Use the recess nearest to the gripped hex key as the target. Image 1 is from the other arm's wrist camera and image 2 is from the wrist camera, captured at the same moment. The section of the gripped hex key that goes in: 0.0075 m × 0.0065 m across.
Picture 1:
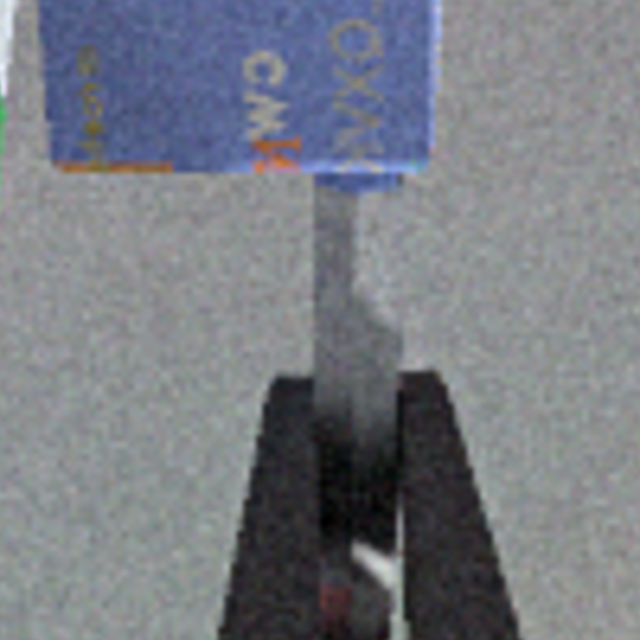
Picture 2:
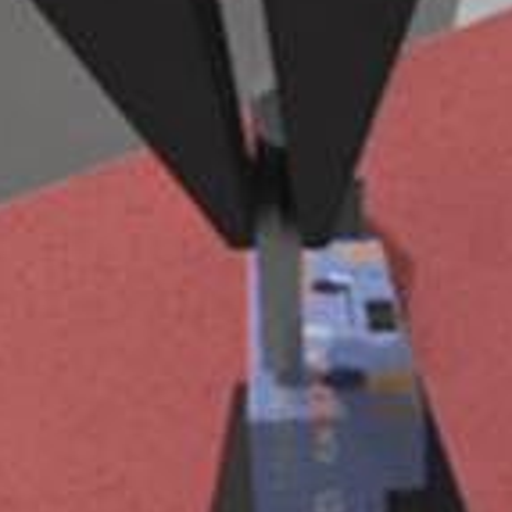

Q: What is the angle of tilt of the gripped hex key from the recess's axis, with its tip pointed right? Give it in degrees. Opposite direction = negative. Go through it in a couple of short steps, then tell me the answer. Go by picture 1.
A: Tip at [359, 169]
30 mm back along its center line: [357, 511]
If it were straight, that would be at [366, 534]
The difference has a component of 7.8 px left
At about 12.46 px/mm, that's 7.8 / 12.46 = 0.6 mm
Its back end leans asin(0.6 / 30) = 1° that way, so its tip points right
=> 1

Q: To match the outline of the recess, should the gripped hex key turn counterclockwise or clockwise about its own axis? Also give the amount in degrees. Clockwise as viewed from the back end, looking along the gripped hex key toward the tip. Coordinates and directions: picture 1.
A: Unclear from this view: somewhere between 10° clockwise and 19° counterclockwise. I'd look again from closer, or from another side.

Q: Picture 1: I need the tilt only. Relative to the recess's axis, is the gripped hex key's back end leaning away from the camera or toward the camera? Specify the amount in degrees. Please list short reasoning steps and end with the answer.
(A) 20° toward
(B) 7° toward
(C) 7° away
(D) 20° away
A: Tip at [359, 169]
30 mm back along its center line: [357, 511]
If it were straight, that would be at [366, 534]
The difference has a component of 20.9 px away from the camera
At about 5.49 px/mm, that's 20.9 / 5.49 = 3.8 mm
Its back end leans asin(3.8 / 30) = 7° that way, so its tip points toward the camera
=> C
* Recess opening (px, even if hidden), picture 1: [230, 134]
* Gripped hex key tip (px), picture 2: [282, 366]
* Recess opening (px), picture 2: [344, 376]
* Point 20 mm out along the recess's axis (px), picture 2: [340, 254]
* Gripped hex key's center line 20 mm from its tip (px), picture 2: [278, 235]
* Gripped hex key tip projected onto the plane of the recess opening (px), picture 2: [283, 381]
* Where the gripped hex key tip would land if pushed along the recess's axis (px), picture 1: [359, 135]
